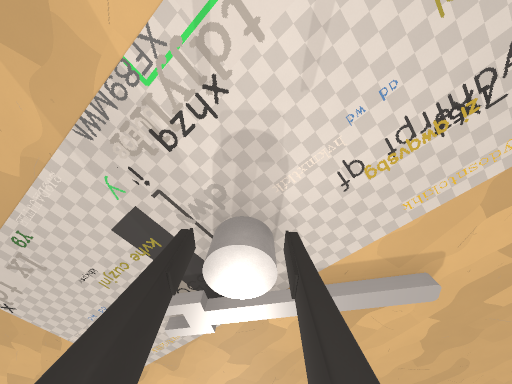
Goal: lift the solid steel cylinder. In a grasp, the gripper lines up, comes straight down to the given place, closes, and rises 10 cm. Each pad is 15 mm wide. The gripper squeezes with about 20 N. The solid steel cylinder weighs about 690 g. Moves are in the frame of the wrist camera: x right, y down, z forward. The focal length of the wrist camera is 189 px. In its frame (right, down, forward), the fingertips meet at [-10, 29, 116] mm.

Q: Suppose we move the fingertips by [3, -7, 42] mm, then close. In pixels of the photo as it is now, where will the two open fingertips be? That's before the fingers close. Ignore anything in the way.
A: [213, 216] and [279, 218]

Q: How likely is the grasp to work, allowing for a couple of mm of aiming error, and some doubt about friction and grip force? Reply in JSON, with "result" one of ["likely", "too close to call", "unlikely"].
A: {"result": "unlikely"}

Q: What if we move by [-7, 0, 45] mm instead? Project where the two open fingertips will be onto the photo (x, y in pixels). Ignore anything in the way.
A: [203, 225] and [268, 226]

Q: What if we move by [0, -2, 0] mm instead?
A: [195, 234] and [285, 237]

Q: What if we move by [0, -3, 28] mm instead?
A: [206, 224] and [278, 226]
